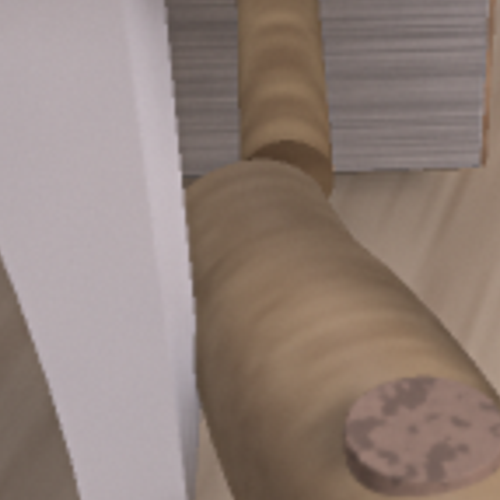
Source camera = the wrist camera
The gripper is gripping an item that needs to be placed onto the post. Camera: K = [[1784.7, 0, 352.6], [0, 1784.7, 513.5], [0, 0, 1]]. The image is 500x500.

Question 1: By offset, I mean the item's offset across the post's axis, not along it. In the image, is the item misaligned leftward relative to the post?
Yes

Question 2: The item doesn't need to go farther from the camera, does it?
Yes, it does.

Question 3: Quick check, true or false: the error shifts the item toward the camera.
True

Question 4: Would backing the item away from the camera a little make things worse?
No

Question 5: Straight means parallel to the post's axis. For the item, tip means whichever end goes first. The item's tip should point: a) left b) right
b

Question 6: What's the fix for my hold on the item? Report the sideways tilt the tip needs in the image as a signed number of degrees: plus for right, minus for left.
18°

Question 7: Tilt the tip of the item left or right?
Right
